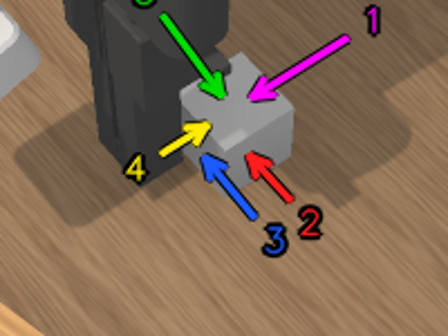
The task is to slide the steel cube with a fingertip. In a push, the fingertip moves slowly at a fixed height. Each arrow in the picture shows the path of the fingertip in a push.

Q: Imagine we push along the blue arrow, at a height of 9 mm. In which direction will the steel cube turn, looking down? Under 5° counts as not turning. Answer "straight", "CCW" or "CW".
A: CW
